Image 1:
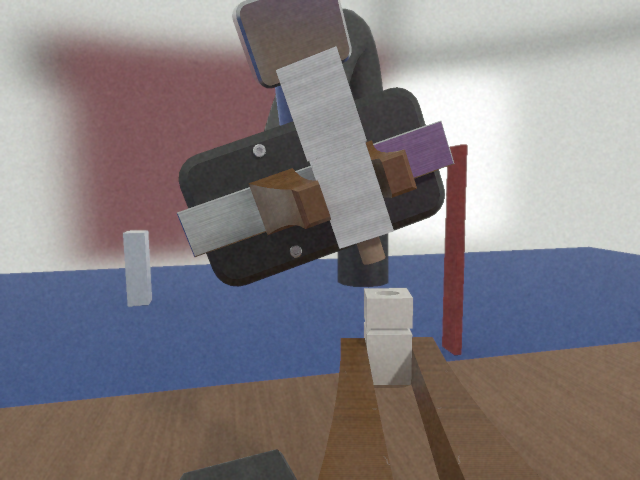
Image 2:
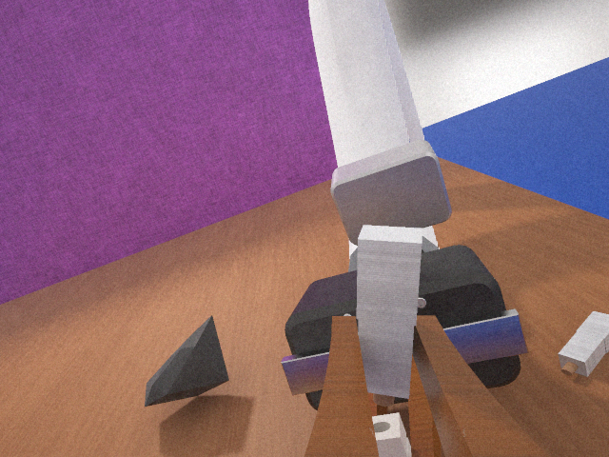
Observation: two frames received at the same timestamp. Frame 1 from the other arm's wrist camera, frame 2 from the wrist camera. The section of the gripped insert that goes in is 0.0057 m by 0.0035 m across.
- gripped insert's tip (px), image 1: [374, 261]
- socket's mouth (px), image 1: [387, 293]
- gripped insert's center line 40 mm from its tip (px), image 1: [321, 102]
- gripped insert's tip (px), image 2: [383, 401]
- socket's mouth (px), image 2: [380, 427]
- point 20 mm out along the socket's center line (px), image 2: [358, 369]
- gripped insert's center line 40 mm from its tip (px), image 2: [389, 268]
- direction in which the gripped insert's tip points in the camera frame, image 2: [0.03, 0.94, 0.33]
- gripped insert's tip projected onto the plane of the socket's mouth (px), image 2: [391, 425]
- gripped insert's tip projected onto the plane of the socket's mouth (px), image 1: [374, 293]
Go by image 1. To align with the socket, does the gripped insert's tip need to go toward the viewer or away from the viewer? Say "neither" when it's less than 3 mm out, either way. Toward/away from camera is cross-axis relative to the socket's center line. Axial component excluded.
neither
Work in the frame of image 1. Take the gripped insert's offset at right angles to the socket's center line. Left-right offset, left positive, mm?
3.3 mm
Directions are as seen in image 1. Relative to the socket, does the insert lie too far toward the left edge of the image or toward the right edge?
It lies too far toward the left edge.
